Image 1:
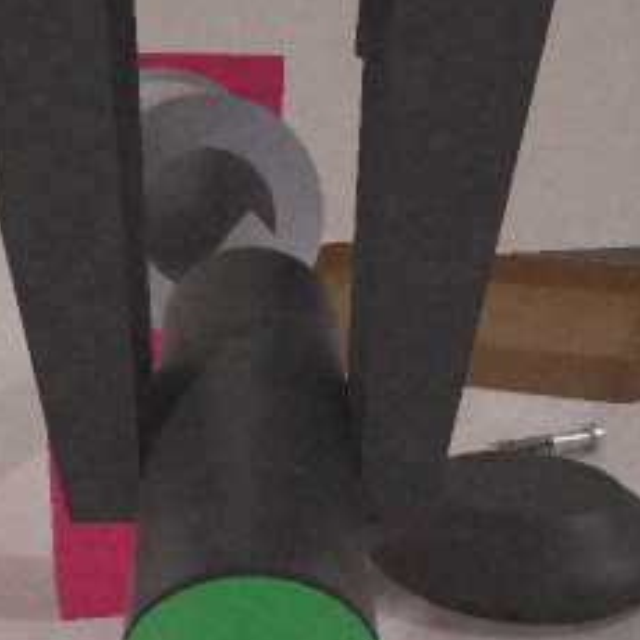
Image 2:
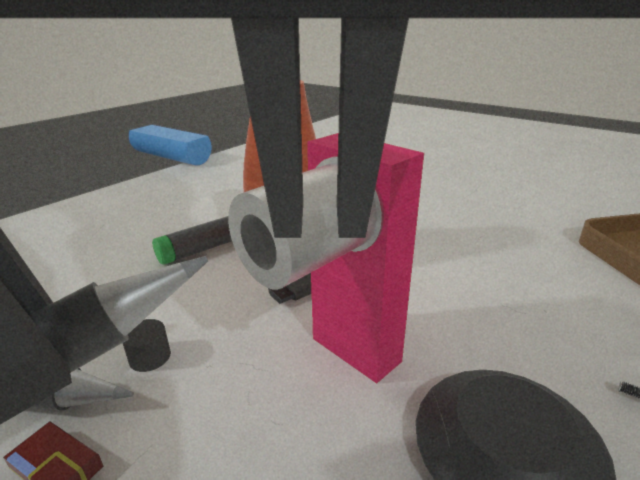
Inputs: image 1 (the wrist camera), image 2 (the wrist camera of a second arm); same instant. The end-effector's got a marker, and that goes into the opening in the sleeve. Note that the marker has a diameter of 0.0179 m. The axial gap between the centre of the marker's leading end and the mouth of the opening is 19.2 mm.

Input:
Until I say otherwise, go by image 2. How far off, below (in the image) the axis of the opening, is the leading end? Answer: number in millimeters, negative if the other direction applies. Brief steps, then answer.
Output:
Leading end at (206, 258), opening at (257, 242)
Gap along the axis ≈ 19.2 mm
Pushed straight in, it lands at (260, 236)
Its miss has a component of 4.9 px toward the top of the picture
Scale that way ≈ 3.14 px/mm
Offset = 4.9 / 3.14 = 1.6 mm
Answer: -1.6

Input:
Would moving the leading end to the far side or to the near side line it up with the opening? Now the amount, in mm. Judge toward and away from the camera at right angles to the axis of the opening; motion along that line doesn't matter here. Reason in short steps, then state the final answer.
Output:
Image 2: leading end at (206, 258), opening at (257, 242)
Image 1: leading end at (250, 218), opening at (207, 221)
Let g be the gap along the axis, d the offset away from image 2's camera, and s the offset downward in image 2
s ≈ -1.5 mm
In image 2 it looks 15.2 mm out along the axis: 0.87 g + 0.5 d = 15.2
In image 1 it looks -3.3 mm across the axis (down is positive): 0.94 d + 0.33 s = -3.3
Solving: g = 19.2 mm, d = -3.0 mm
Answer: far side, 3.0 mm

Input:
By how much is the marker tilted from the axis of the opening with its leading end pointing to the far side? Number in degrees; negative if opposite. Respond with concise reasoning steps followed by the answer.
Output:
If it were straight, the marker would be seen about 67° from end-on
It's seen about 85° from end-on
Its back end leans 85 - 67 = 18° to the far side, so its leading end points to the near side
Answer: -18

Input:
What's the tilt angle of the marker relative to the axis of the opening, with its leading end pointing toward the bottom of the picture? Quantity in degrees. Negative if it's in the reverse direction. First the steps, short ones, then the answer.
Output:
Leading end at (206, 258)
30 mm back along its center line: (105, 314)
If it were straight, that would be at (100, 303)
The difference has a component of 11.6 px toward the bottom of the picture
At about 3.91 px/mm, that's 11.6 / 3.91 = 3.0 mm
Its back end leans asin(3.0 / 30) = 6° that way, so its leading end points toward the top of the picture
Answer: -6

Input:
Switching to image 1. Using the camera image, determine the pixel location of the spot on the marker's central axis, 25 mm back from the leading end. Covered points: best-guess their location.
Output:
(250, 313)

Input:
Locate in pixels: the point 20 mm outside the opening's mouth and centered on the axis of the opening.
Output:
(238, 244)

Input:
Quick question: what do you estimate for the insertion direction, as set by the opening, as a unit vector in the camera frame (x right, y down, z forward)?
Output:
[-0.22, -0.38, 0.90]

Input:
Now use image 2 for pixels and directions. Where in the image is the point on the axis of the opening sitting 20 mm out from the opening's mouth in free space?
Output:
(202, 266)

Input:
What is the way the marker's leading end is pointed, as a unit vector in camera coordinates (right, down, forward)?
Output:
[0.82, -0.48, 0.32]

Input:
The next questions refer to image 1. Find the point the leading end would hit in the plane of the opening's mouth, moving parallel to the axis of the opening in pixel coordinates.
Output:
(219, 198)

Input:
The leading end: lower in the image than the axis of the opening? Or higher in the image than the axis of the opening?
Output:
higher

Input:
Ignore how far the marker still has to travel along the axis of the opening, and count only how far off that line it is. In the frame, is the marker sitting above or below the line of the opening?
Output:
Above
